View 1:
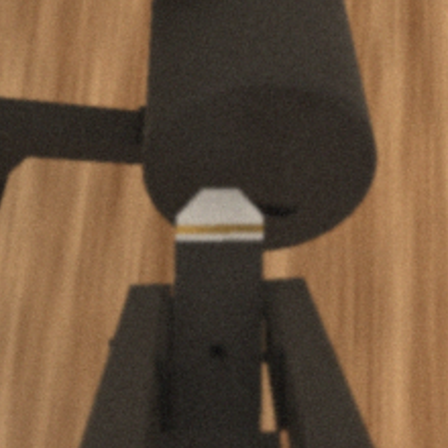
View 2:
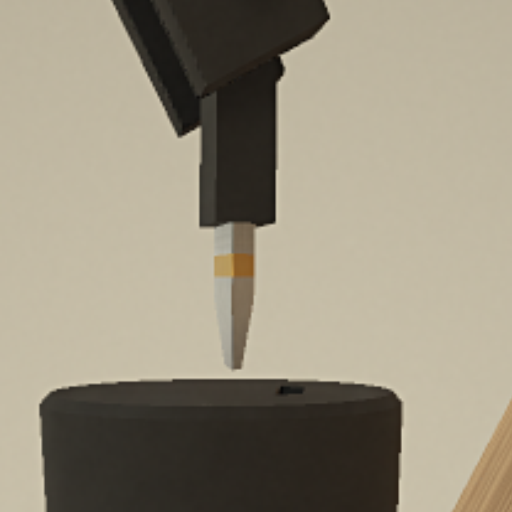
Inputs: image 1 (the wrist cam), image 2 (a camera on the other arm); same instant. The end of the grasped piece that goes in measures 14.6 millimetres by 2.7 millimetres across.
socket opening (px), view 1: [258, 210]
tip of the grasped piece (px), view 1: [220, 191]
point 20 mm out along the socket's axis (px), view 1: [264, 291]
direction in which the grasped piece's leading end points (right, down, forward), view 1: [0.01, -0.77, 0.63]
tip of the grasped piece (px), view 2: [233, 367]
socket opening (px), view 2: [290, 389]
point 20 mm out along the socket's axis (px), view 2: [293, 207]
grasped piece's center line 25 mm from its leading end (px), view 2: [236, 114]
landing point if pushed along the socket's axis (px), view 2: [233, 395]
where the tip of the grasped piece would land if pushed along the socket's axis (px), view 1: [219, 180]
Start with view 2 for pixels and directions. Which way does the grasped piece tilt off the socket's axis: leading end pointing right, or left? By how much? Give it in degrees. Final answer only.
left, 1 degree
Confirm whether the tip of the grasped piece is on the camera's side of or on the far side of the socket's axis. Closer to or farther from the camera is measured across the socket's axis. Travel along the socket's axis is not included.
camera's side
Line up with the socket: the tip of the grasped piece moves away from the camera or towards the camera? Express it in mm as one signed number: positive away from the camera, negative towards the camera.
+8
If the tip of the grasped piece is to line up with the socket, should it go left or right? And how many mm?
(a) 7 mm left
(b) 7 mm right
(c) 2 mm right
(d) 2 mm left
b
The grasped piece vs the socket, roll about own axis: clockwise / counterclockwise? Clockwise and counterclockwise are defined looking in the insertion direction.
counterclockwise
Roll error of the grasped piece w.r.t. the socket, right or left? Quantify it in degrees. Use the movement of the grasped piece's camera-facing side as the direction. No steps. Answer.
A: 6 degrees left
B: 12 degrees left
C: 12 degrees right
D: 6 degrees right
C
